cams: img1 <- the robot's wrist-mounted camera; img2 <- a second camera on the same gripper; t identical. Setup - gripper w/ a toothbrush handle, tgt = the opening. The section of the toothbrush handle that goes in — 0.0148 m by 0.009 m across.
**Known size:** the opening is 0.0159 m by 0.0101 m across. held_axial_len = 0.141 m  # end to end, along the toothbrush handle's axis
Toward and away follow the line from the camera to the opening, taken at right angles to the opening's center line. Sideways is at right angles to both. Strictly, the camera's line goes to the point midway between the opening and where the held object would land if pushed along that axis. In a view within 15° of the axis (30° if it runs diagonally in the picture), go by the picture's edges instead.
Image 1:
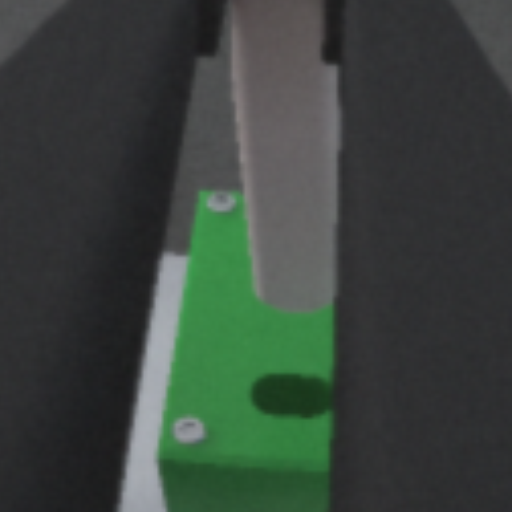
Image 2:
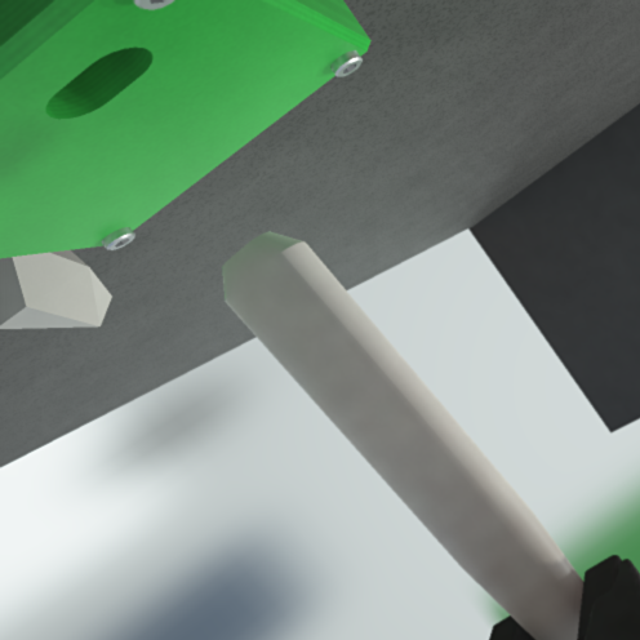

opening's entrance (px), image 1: (292, 395)
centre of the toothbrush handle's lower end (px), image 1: (298, 300)
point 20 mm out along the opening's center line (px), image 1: (294, 341)
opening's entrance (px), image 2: (100, 84)
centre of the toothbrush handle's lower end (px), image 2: (246, 250)
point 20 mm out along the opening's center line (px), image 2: (200, 212)
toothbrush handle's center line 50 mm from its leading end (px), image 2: (466, 503)
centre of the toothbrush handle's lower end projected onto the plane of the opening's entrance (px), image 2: (122, 90)
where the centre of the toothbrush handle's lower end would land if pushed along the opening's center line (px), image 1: (295, 374)
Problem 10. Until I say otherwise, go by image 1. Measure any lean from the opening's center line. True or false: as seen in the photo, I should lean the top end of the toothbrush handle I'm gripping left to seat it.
False
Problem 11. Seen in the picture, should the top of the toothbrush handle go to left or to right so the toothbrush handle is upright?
right
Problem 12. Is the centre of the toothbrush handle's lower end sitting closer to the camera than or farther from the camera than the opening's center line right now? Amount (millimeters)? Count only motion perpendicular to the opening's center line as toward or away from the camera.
farther, 5.0 mm
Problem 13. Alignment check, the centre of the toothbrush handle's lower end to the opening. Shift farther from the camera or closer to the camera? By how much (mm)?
closer, 5.0 mm
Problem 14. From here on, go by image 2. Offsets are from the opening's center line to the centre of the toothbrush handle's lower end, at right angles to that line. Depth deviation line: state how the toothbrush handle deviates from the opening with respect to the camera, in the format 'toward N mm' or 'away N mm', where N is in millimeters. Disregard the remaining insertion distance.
away 4.7 mm
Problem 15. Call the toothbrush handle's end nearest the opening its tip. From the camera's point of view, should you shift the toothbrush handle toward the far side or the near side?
The near side
